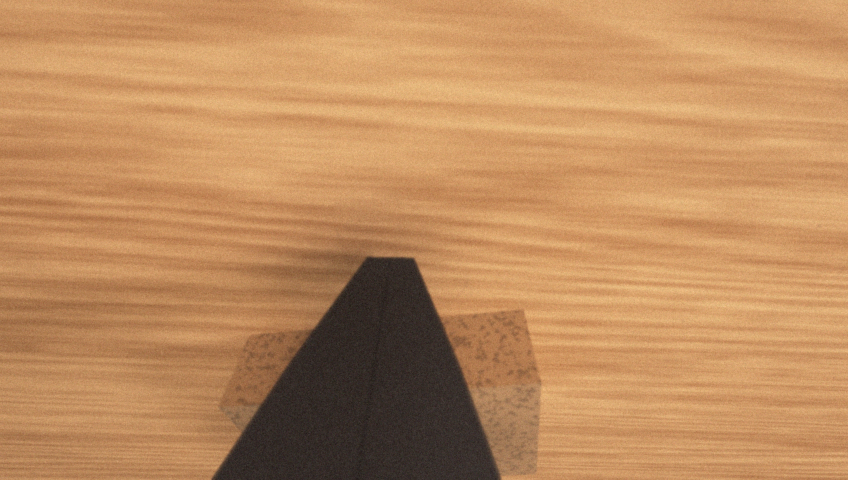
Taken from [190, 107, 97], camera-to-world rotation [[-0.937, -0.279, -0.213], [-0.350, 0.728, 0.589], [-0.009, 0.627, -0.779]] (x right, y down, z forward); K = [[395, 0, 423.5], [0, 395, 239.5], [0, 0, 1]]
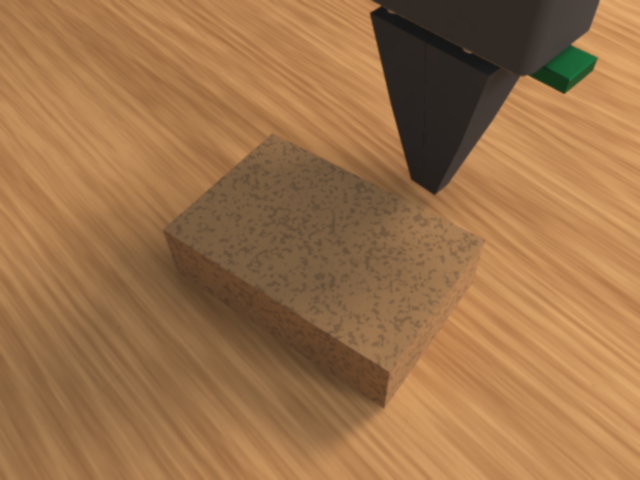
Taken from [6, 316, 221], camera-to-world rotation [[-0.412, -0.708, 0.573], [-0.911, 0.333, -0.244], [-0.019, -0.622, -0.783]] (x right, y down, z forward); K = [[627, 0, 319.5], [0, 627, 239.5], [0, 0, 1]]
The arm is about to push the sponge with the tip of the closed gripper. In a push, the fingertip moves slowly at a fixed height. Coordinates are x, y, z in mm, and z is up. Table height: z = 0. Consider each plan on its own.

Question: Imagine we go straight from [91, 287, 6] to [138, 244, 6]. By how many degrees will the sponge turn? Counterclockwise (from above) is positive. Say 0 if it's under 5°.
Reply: 16

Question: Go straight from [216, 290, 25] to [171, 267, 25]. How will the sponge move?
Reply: It slides along with almost no turn.
